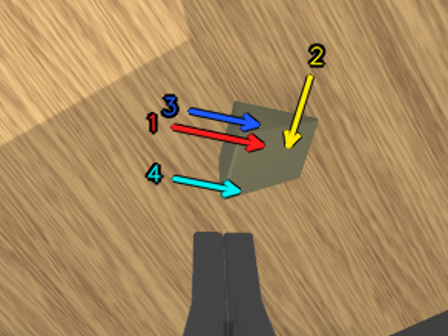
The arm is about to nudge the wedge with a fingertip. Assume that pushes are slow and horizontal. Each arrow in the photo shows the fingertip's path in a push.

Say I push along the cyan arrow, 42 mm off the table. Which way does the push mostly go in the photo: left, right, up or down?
right

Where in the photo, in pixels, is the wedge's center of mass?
(257, 148)

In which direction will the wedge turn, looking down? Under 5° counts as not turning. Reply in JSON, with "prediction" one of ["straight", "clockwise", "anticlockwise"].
{"prediction": "anticlockwise"}
